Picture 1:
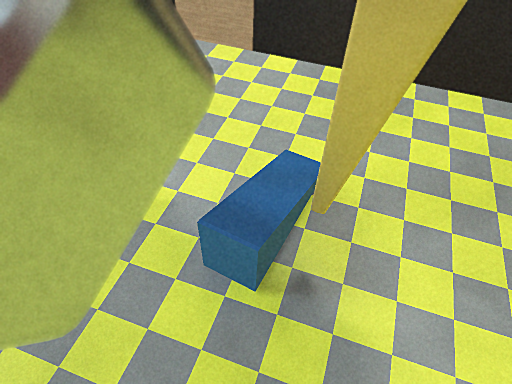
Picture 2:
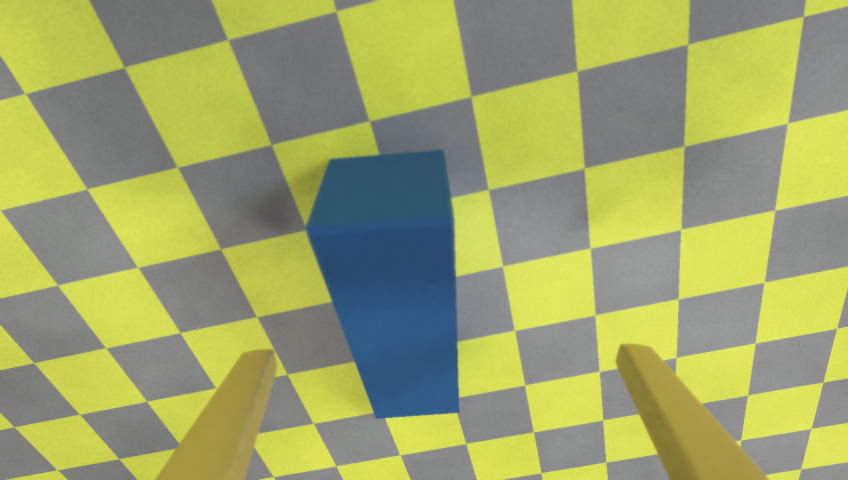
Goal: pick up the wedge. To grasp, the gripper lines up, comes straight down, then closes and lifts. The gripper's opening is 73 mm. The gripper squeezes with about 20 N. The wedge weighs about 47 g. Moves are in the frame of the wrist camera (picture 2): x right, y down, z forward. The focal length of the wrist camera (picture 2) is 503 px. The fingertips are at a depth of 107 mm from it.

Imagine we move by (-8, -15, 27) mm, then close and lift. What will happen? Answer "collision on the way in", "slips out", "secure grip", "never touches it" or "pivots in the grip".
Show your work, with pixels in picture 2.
Open fingertips: (275, 277) and (549, 274)
Their height above the table: 10 mm
Way in: clear.
The fingers overlap it by 17 mm from their tips.
Width at the pads: 28 mm
Once gripped, the pads press on it head-on.
Weight: about 47 g
Center of mass: (399, 290), 3 mm horizontally from the middle of where it's gripped
The pads can hold that.
Answer: secure grip
